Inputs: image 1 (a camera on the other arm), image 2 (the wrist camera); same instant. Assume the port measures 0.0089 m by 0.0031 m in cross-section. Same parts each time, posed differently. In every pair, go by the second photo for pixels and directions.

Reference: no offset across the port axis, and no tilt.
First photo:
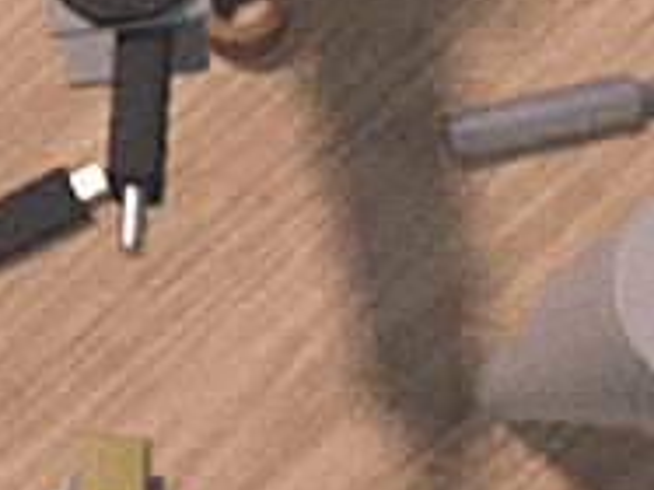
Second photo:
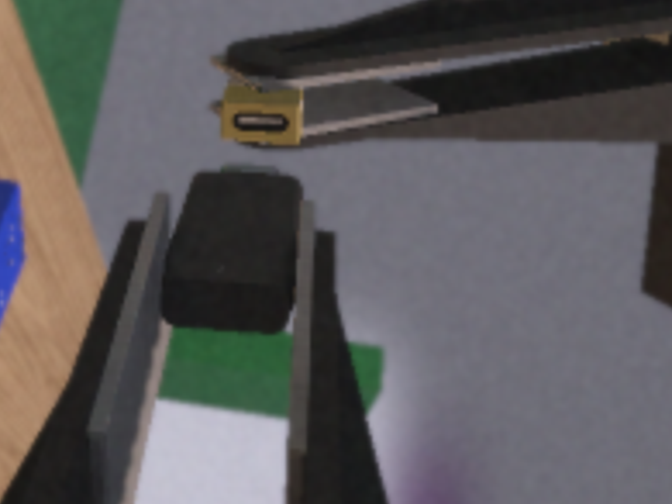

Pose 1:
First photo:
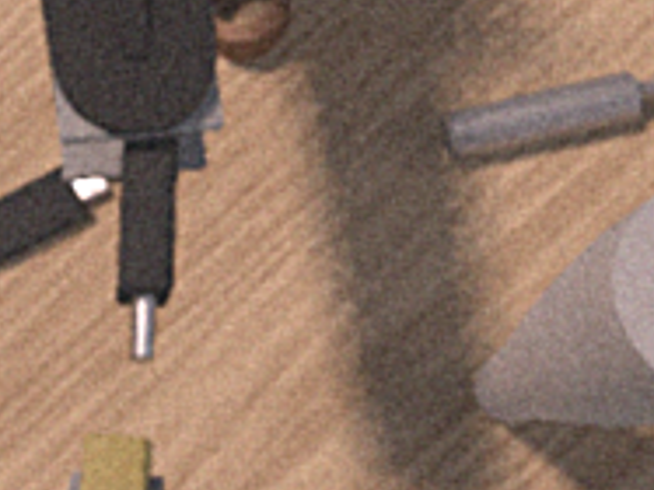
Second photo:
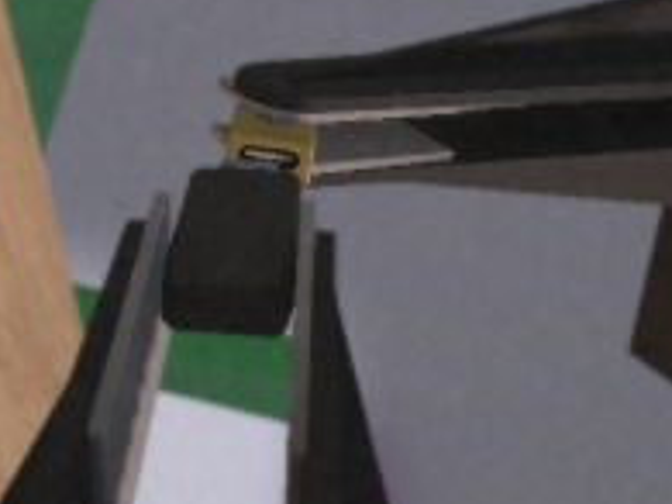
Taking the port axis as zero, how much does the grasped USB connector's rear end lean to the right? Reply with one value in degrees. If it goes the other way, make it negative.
1

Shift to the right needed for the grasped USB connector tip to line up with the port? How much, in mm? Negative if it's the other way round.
2

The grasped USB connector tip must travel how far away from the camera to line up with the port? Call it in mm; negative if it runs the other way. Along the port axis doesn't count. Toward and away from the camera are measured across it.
2

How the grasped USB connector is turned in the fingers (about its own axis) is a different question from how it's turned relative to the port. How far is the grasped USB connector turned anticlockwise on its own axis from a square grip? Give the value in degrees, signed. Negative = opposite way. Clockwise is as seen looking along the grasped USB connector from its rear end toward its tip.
0

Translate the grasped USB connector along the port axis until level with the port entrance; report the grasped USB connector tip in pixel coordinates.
(254, 144)

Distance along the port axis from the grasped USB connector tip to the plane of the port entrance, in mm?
9 mm

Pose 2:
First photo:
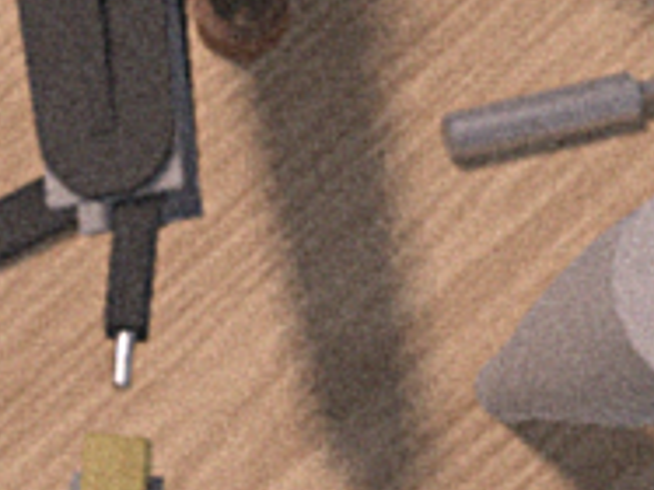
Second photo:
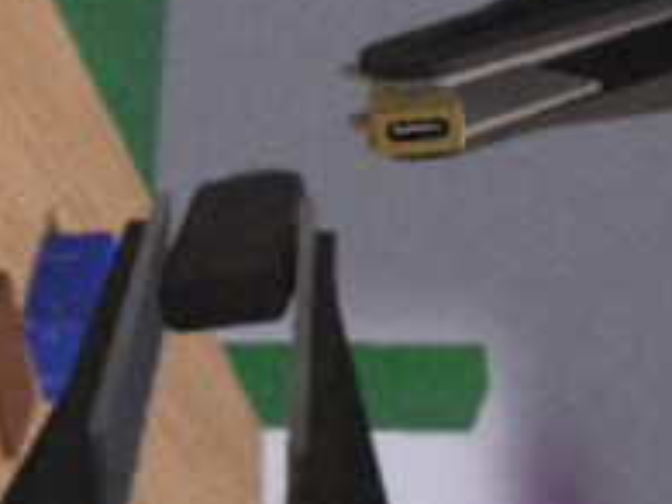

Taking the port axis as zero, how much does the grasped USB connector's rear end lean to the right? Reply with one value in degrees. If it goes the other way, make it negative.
-2

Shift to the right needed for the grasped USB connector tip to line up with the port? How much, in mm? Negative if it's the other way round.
22

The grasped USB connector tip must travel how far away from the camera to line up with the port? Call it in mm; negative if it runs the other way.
-4

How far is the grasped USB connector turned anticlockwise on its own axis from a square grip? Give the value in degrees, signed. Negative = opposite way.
13

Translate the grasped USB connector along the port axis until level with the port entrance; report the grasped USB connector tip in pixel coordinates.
(259, 159)

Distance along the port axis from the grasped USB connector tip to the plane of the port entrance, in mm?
7 mm

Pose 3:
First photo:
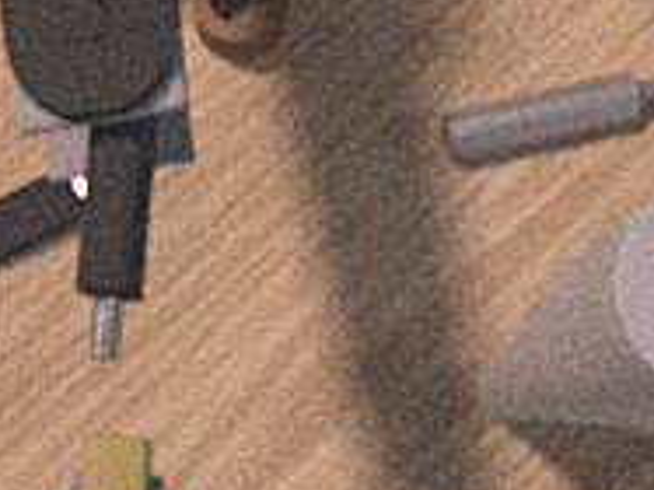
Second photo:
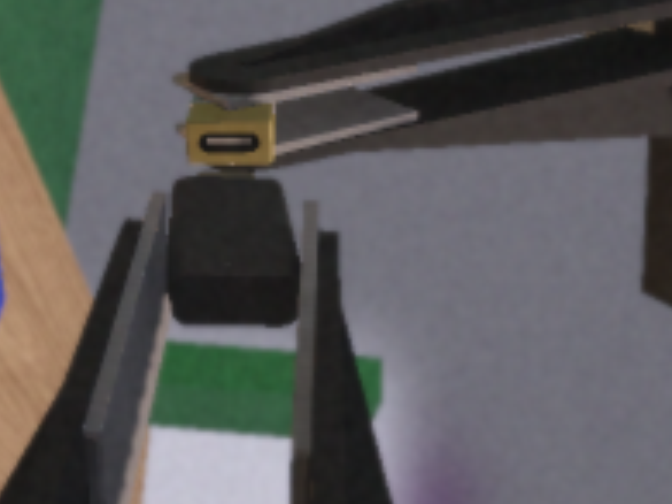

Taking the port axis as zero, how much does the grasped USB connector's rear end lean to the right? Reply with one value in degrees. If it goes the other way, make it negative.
5

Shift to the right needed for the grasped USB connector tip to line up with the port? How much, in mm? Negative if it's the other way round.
0

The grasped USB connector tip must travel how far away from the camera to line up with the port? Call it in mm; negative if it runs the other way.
-2

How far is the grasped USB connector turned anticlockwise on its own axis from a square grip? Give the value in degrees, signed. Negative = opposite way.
0

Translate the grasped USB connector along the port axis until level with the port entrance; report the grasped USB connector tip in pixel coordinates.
(229, 158)

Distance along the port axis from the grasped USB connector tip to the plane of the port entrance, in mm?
8 mm

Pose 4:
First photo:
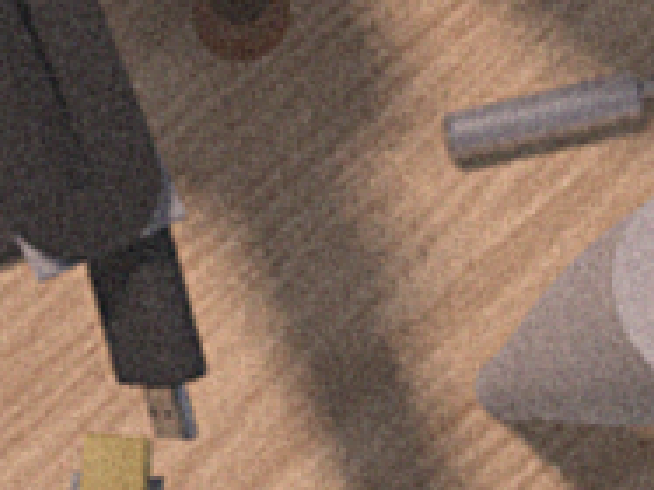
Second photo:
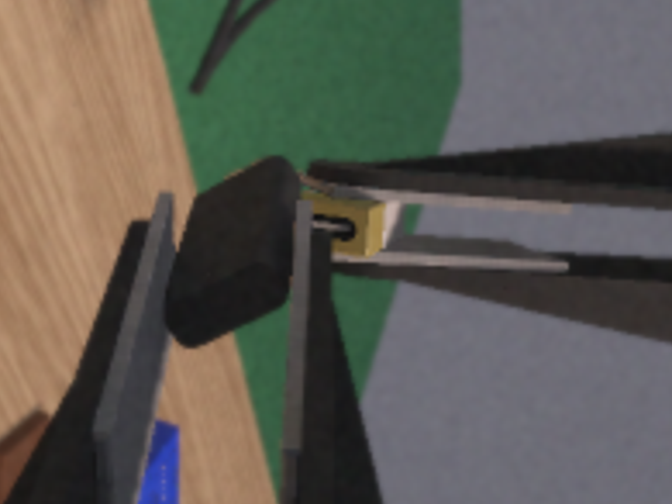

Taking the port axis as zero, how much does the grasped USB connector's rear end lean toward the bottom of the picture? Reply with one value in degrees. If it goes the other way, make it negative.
22

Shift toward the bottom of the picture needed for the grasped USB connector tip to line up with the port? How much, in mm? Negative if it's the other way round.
9

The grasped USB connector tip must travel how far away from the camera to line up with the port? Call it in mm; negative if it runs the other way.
-8

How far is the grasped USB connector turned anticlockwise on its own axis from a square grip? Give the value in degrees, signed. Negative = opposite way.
32

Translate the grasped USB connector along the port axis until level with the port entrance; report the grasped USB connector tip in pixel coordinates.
(252, 172)

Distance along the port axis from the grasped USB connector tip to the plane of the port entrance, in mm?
1 mm
